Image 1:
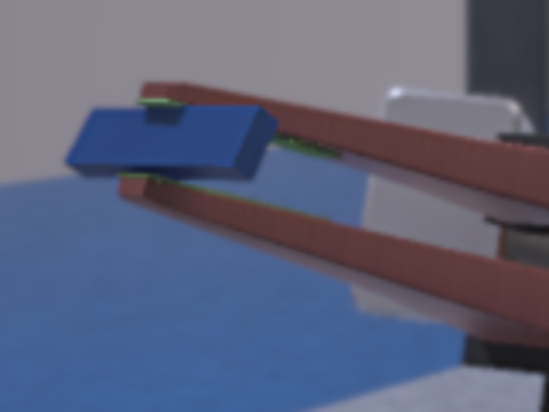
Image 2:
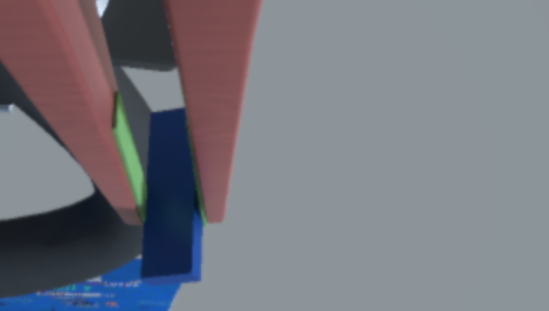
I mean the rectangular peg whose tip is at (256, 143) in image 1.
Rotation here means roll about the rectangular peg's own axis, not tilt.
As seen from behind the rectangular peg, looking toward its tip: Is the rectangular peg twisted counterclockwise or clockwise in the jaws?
Counterclockwise

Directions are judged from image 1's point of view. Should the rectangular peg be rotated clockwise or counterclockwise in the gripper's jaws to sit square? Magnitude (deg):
Counterclockwise, 17°

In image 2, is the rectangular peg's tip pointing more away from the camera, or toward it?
Away
